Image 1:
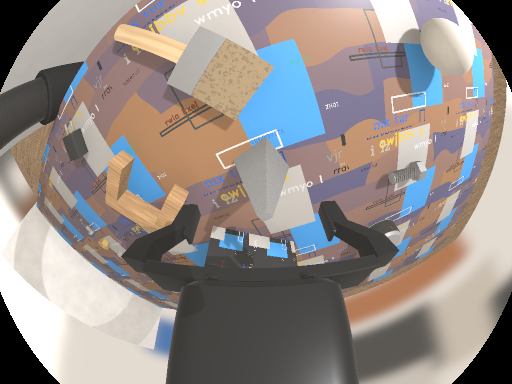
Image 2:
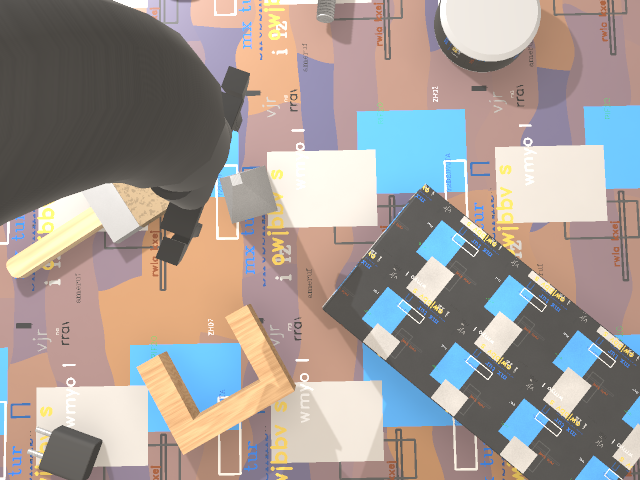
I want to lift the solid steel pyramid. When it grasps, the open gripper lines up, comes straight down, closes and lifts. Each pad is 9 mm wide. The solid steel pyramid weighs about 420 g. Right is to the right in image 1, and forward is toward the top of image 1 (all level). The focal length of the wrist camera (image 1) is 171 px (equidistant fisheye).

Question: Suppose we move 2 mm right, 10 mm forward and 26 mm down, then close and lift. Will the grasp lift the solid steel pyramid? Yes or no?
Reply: No
